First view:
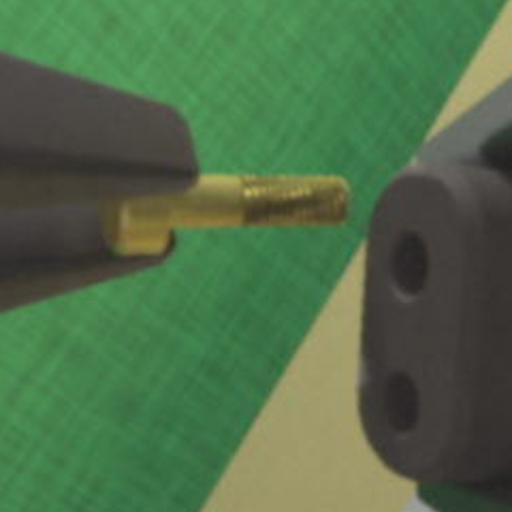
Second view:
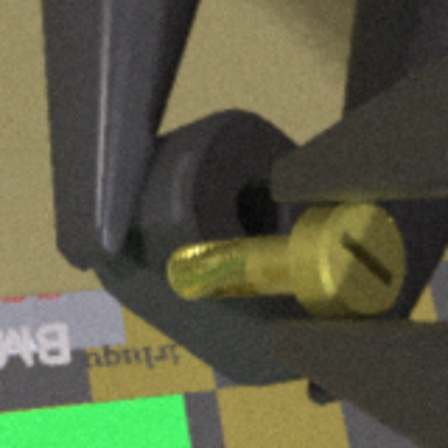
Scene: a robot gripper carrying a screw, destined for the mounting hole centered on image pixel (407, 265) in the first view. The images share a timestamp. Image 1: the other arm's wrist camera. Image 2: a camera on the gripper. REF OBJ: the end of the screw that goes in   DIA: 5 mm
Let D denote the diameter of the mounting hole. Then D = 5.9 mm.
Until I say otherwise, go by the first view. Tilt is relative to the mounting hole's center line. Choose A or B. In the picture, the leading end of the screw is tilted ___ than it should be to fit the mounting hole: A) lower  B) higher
B
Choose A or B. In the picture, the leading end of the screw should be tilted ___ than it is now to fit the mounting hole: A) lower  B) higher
A
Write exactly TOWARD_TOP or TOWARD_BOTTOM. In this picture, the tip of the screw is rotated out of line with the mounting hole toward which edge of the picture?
TOWARD_TOP
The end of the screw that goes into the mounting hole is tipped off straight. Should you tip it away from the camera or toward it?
away
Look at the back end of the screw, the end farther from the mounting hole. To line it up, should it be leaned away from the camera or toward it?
Toward it
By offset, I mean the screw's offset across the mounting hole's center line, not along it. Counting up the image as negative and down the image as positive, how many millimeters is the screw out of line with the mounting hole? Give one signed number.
-5.6 mm
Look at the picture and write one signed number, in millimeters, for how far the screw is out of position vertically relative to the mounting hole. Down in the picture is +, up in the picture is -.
-5.6 mm
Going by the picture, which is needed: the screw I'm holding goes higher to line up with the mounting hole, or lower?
lower
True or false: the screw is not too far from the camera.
False
